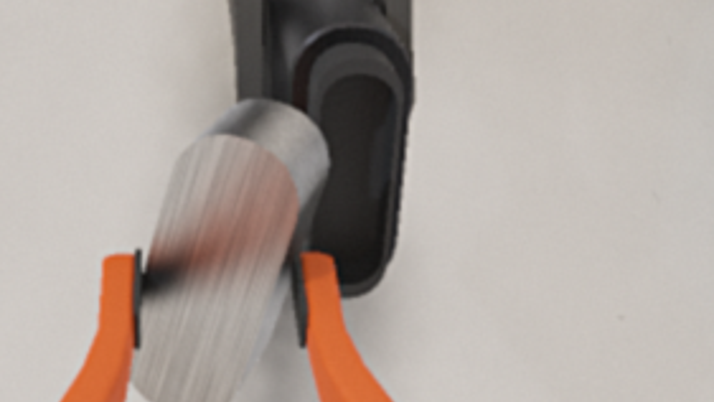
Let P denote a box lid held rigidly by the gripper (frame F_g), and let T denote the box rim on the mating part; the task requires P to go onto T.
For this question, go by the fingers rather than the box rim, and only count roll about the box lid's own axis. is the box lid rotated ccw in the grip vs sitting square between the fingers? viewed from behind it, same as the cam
no
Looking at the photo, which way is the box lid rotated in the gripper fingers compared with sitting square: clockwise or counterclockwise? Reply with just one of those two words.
clockwise
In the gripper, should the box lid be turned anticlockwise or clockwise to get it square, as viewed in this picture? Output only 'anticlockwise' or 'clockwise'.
anticlockwise
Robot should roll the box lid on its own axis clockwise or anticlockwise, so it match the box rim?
anticlockwise
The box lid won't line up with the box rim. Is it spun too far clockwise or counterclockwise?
It's spun 14° too far clockwise.
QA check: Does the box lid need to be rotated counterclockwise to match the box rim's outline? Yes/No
Yes
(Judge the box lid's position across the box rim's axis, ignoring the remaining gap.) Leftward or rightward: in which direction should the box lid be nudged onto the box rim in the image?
Rightward
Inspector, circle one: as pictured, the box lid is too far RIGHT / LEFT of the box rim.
Left
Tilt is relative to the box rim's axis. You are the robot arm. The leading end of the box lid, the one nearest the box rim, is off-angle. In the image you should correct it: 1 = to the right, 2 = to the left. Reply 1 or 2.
2
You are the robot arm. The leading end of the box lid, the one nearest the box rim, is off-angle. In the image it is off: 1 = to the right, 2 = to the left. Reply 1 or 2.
1
